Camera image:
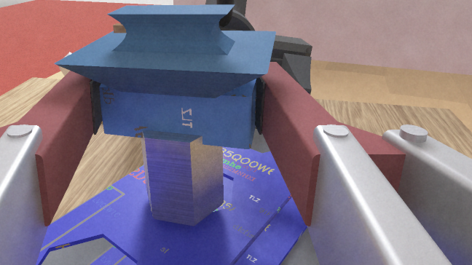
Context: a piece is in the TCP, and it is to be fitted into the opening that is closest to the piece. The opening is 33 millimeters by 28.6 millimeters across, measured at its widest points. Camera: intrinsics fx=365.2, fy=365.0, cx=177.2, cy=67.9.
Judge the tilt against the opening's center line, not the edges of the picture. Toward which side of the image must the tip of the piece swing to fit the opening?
Left

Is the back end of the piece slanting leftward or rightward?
It slants leftward.

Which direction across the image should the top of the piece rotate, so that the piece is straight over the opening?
Right

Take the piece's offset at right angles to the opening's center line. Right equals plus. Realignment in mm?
3.8 mm

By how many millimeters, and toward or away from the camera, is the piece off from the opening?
8.3 mm toward the camera.
